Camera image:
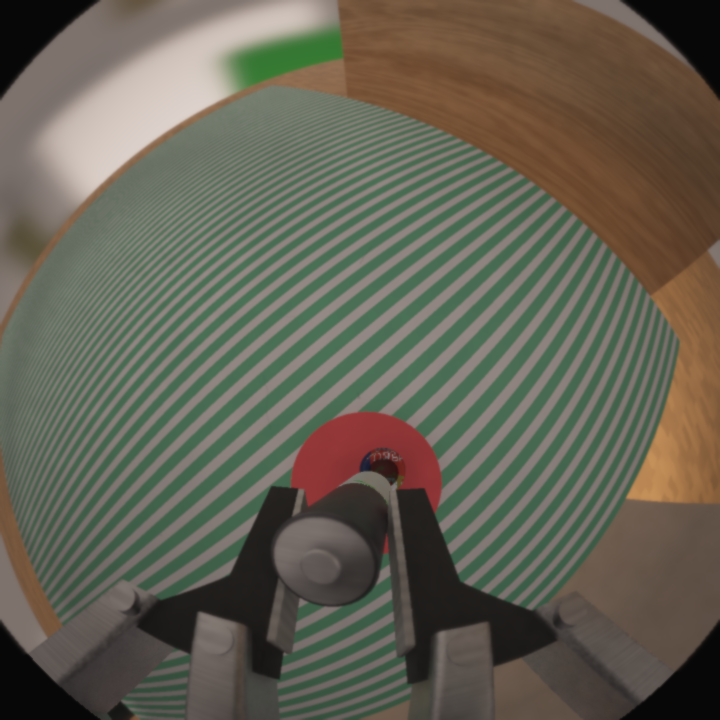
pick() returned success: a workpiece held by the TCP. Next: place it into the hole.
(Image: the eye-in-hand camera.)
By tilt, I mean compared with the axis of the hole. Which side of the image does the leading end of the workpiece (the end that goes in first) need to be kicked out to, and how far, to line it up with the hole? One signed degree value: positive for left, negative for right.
5°
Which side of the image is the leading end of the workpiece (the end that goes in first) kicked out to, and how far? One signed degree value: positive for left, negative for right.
-5°
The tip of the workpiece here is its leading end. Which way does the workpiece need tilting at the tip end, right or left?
Left
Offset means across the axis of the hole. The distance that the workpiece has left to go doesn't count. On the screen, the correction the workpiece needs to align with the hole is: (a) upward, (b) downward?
(a) upward
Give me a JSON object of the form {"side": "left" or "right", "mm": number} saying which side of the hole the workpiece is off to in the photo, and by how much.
{"side": "left", "mm": 5.9}
